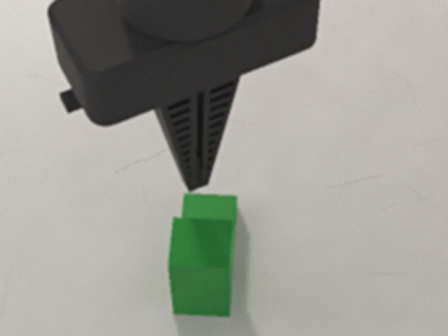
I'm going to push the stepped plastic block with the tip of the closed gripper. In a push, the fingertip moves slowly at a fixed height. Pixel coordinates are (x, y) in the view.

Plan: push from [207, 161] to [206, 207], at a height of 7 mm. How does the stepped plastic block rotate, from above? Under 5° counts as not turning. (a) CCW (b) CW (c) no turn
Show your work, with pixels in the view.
In the view, it goes mostly down.
The center of mass is at [203, 259]. Projected to the push's height, it's at [204, 273].
The push's line passes through the center of mass.
Pushing down, through the center of mass, slides it with almost no turn.
Answer: c
